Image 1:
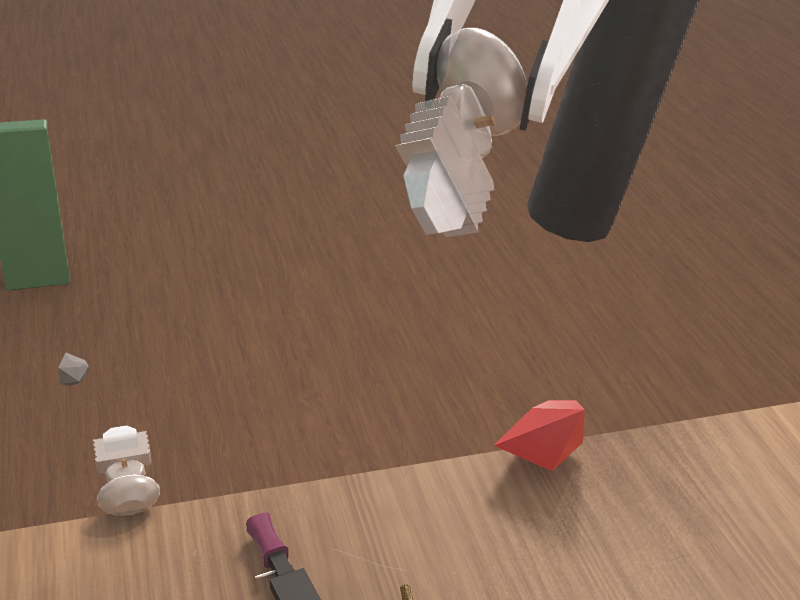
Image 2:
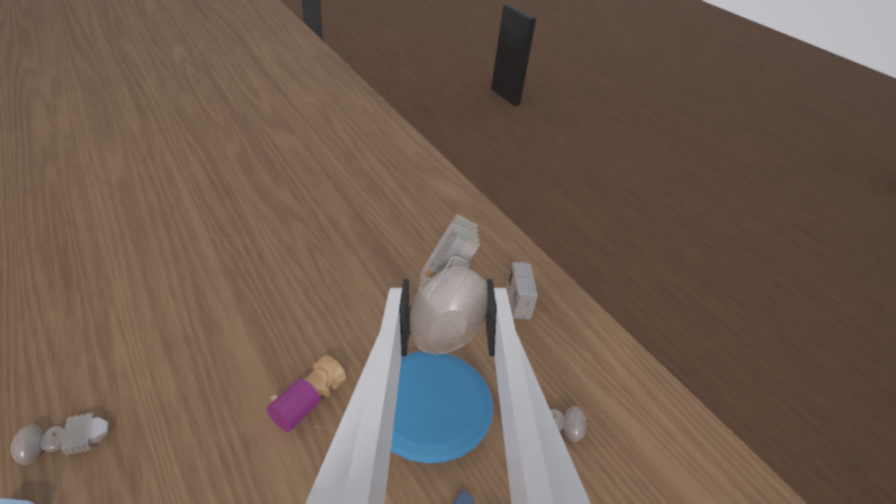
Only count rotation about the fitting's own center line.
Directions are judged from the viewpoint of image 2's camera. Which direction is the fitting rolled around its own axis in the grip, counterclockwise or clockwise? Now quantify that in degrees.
30° clockwise
